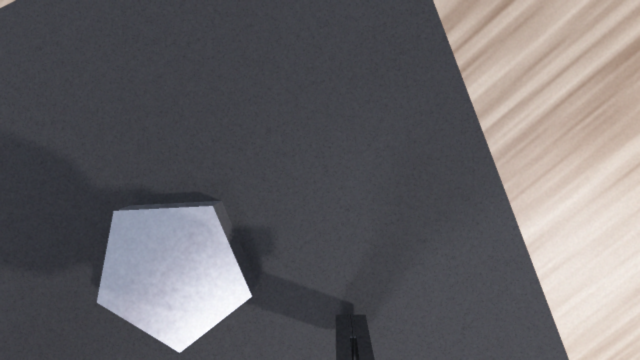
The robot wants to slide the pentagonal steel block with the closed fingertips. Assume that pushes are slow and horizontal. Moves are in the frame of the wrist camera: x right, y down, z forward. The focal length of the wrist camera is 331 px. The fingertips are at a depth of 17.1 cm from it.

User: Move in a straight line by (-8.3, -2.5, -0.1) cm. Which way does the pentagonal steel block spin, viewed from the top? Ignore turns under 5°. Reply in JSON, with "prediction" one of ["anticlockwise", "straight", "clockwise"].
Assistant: {"prediction": "straight"}
